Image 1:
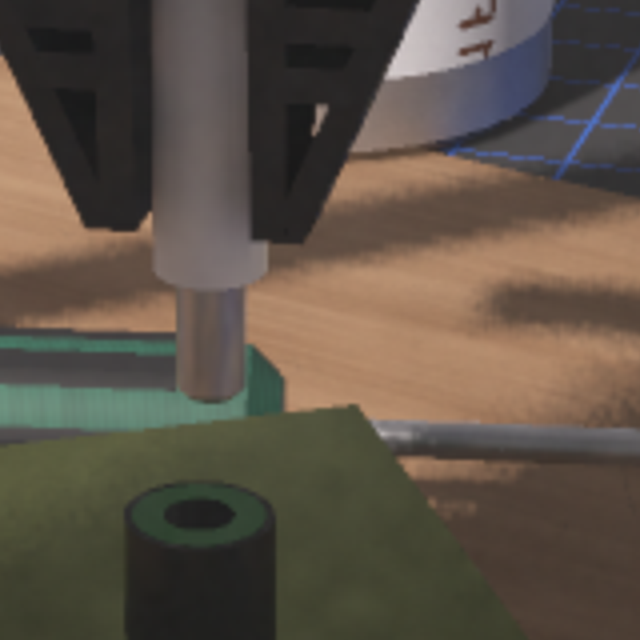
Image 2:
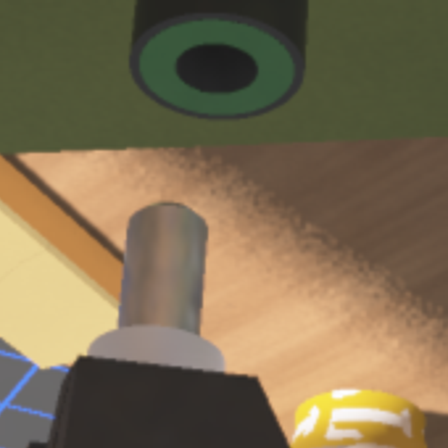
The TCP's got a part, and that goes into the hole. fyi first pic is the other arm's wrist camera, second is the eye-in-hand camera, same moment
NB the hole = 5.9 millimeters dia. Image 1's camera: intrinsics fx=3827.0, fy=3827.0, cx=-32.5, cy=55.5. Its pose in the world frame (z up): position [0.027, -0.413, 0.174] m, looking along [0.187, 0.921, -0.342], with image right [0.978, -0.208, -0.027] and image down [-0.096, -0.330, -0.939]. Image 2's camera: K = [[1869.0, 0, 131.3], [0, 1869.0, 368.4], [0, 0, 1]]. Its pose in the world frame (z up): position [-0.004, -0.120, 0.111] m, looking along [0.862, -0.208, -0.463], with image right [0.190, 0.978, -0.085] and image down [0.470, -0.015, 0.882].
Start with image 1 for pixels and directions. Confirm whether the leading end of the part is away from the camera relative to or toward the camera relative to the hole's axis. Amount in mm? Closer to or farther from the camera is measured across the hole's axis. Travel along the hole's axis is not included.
Toward, 2.4 mm
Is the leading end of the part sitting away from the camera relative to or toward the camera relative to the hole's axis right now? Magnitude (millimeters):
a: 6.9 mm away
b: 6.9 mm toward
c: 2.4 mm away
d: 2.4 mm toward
d
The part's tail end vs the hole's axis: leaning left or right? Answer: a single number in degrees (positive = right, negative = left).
0
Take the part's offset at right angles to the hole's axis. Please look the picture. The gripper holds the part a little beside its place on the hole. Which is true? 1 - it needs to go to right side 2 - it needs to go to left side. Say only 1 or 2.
2
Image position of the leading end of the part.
(211, 393)
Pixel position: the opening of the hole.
(199, 515)
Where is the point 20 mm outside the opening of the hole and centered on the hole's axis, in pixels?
(197, 290)
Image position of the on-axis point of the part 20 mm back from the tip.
(209, 161)
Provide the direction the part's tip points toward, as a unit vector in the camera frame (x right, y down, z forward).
[0.03, 0.94, 0.34]
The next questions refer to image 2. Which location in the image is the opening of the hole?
(216, 68)
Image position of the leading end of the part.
(168, 216)
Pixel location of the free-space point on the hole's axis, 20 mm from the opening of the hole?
(197, 315)
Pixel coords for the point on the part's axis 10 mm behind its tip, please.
(157, 345)
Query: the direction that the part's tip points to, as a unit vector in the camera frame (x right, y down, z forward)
[0.09, -0.88, 0.46]
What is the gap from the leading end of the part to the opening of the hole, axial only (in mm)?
12.0 mm
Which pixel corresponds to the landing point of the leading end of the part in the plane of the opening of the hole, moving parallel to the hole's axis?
(181, 73)
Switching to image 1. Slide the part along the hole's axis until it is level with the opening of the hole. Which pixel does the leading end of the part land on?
(212, 528)
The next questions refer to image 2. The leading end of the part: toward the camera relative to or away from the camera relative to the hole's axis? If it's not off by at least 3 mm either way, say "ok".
ok
